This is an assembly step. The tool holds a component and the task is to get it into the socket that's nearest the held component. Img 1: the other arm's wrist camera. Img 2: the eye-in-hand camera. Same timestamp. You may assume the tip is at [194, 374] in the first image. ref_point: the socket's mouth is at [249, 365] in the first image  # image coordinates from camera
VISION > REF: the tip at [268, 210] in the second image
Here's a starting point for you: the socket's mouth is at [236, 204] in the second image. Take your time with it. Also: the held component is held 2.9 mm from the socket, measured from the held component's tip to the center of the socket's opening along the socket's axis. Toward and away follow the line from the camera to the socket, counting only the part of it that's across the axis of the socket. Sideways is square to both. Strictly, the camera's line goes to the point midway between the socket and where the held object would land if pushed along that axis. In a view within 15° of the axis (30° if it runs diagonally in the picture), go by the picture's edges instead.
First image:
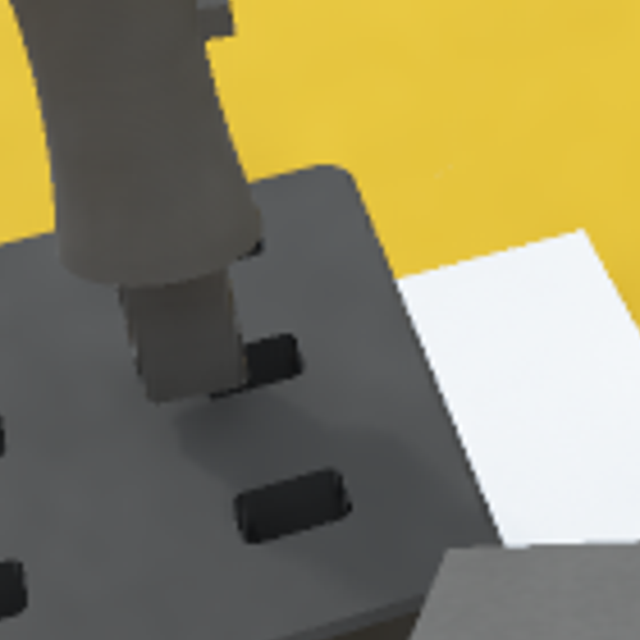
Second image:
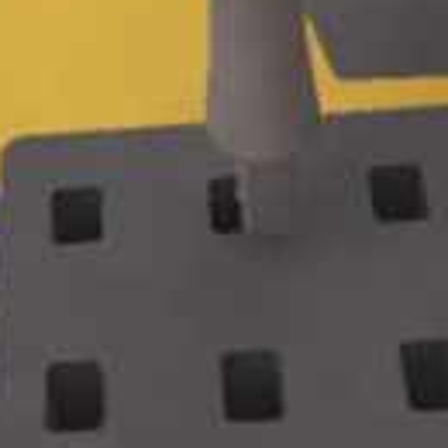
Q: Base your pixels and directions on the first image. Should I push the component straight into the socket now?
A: Not yet. Tilt the component's rear end 5° left, pivoting on its tip. Shift the component 4 mm right and 3 mm to the far side. Then slide it straight in.

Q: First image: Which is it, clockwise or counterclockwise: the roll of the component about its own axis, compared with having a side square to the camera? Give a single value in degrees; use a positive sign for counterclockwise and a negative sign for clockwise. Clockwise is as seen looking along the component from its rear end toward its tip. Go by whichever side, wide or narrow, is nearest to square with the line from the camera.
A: 1
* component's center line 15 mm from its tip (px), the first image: [152, 197]
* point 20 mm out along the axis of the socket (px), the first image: [175, 136]
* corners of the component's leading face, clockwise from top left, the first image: [136, 363], [239, 342], [252, 385], [146, 407]
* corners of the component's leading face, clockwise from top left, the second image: [239, 186], [291, 183], [298, 235], [244, 238]
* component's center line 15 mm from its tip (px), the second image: [260, 86]
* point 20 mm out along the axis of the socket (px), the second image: [224, 52]
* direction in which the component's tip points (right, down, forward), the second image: [0.11, 0.82, 0.56]
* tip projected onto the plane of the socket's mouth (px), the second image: [269, 231]
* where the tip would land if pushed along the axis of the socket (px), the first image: [205, 404]

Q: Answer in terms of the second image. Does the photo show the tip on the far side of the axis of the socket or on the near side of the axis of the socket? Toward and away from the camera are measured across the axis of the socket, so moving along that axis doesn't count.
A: near side

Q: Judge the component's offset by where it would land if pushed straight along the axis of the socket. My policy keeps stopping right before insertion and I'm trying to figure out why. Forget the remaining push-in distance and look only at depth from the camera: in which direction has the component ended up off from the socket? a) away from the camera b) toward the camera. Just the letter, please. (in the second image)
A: b
